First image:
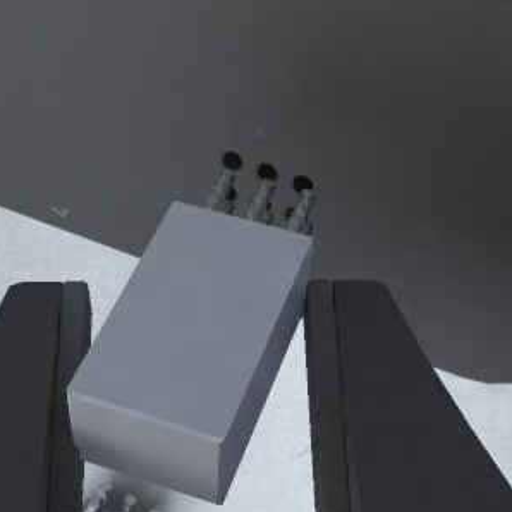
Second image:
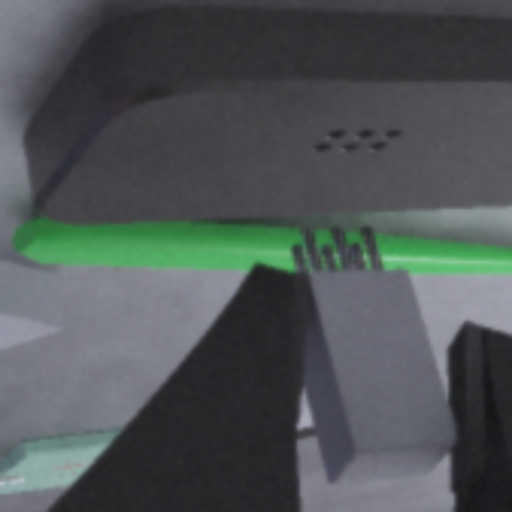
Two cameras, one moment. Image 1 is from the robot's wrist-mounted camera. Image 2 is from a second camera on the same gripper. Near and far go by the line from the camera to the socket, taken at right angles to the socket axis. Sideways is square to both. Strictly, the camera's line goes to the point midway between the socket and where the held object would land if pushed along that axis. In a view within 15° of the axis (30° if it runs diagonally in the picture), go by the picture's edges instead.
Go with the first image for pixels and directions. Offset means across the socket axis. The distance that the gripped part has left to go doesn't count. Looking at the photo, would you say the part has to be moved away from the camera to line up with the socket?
Yes

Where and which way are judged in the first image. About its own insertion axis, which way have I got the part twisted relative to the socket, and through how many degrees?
Counterclockwise, through 3 degrees.

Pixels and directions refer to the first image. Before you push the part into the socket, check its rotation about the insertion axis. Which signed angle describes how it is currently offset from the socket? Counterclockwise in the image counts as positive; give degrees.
+3°

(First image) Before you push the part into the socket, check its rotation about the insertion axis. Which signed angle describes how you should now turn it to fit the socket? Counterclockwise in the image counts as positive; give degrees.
-3°

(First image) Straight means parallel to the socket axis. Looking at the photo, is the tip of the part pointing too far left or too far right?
It's pointing too far left.

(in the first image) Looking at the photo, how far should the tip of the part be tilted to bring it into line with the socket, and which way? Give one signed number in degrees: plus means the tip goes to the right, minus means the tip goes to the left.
8°

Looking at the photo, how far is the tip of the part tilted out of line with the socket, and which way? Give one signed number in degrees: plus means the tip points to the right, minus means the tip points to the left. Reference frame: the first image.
-8°

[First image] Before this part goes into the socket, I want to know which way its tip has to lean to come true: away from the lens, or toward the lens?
Away from the lens

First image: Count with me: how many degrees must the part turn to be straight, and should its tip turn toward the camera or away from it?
11 degrees, away from the camera.

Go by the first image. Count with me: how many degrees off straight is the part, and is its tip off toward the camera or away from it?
11 degrees, toward the camera.

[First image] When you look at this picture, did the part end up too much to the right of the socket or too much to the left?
right

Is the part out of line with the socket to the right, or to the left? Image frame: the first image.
right

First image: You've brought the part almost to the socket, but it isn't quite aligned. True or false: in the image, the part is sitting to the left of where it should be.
False
